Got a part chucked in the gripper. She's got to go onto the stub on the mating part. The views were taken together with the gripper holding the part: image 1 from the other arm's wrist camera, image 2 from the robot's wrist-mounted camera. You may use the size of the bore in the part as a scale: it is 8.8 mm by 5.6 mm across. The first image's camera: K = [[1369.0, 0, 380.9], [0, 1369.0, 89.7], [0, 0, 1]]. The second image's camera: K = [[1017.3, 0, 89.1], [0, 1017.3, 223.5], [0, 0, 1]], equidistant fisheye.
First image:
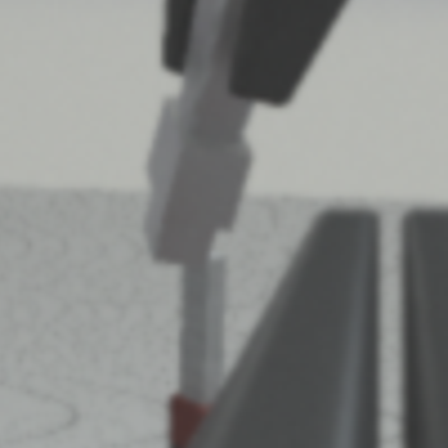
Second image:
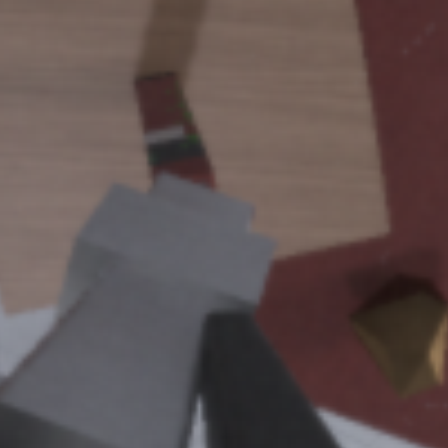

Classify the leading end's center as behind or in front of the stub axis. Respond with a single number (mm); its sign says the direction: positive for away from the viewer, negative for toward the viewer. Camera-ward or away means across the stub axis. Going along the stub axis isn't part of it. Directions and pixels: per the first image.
-5.1
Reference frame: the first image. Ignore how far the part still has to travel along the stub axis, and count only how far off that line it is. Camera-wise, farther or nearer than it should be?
Nearer
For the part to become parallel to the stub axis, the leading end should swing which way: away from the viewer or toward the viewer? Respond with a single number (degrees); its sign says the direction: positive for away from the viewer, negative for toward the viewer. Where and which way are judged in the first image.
-12.4
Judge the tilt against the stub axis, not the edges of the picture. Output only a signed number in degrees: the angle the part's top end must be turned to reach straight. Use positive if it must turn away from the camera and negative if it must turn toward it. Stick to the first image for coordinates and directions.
12.4
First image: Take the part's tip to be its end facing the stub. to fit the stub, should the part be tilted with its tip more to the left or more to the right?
right
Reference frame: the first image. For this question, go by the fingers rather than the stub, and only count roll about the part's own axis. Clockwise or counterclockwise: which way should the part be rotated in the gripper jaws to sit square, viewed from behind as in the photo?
Counterclockwise
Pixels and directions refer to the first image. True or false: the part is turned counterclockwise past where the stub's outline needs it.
False
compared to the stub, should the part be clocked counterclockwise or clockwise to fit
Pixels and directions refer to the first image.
counterclockwise
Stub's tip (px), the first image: (204, 252)
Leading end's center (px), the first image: (174, 246)
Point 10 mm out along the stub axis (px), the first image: (206, 205)
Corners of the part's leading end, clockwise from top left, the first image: (141, 224), (195, 231), (207, 268), (151, 262)
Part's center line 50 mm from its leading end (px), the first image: (238, 17)
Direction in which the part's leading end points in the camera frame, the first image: [-0.29, 0.90, 0.33]
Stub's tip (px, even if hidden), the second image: (205, 266)
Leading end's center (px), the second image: (196, 222)
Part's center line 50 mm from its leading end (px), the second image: (93, 434)
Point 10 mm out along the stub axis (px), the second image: (212, 294)
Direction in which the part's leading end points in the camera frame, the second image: [0.29, -0.42, 0.86]
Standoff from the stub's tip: 2.7 mm
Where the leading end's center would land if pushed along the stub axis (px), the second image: (195, 215)
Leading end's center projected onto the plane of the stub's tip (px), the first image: (173, 259)
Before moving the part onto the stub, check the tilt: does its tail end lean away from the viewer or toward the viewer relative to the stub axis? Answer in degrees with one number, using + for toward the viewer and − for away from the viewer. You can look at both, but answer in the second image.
-1.0
